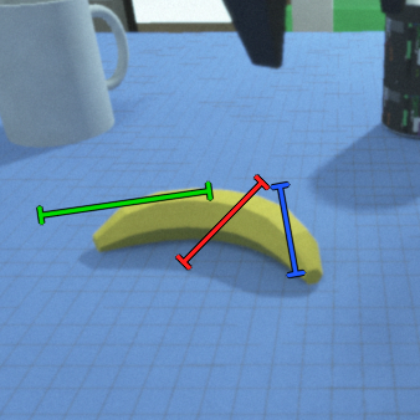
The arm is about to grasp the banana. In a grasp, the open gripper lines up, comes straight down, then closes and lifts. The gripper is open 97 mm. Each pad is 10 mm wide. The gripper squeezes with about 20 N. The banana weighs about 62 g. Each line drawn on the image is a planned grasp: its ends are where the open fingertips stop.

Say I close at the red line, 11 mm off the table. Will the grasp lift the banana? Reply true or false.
true
